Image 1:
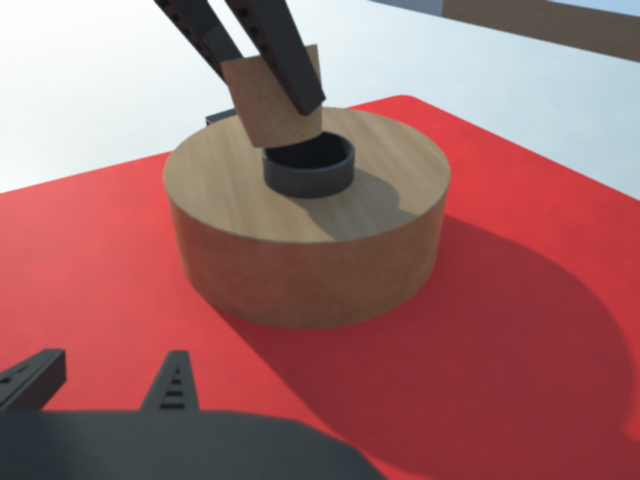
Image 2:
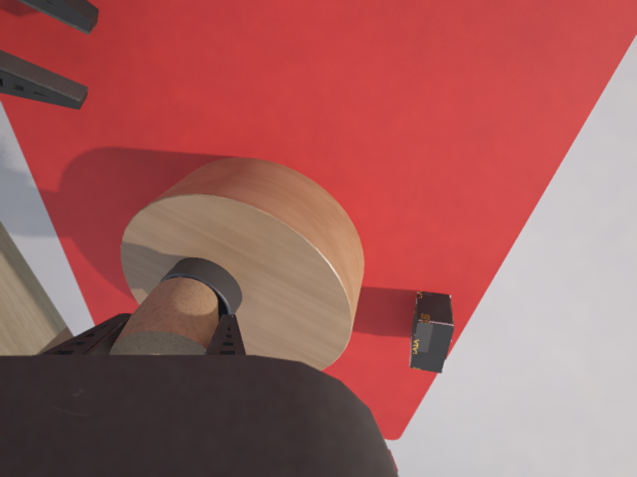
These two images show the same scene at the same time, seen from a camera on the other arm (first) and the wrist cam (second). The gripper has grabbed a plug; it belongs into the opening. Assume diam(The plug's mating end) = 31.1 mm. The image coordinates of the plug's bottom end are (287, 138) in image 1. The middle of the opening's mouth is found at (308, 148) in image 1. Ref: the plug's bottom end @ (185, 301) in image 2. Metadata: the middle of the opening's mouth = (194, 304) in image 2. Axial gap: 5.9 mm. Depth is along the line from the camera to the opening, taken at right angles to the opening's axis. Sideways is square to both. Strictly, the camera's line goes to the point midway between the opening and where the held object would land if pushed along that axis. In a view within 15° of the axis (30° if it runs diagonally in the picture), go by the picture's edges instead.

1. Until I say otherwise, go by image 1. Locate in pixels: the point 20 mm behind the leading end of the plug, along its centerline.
(274, 80)

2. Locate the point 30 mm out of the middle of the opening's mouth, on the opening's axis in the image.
(307, 65)

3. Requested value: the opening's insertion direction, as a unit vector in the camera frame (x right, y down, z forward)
[-0.01, 0.80, 0.59]

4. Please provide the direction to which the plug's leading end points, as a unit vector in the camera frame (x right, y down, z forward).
[0.18, 0.91, 0.38]

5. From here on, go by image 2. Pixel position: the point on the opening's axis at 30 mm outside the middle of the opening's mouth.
(149, 363)

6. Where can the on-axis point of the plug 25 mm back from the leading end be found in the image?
(166, 354)

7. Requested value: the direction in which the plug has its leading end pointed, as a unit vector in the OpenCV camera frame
[-0.07, -0.57, 0.82]

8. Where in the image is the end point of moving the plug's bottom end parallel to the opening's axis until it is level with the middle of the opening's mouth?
(193, 291)

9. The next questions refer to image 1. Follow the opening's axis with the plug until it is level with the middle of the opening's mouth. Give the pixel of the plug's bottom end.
(287, 153)

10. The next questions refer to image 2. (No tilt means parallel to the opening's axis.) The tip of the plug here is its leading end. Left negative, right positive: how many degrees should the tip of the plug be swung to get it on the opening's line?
14°

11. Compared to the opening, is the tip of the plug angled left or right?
Left.

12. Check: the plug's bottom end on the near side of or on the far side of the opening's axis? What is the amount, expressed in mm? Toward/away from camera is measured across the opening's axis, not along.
near side, 8 mm

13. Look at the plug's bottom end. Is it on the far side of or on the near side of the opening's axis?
near side

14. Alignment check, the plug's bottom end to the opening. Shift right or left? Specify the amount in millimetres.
right, 4 mm

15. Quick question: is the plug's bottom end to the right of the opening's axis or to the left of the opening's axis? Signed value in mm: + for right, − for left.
-4
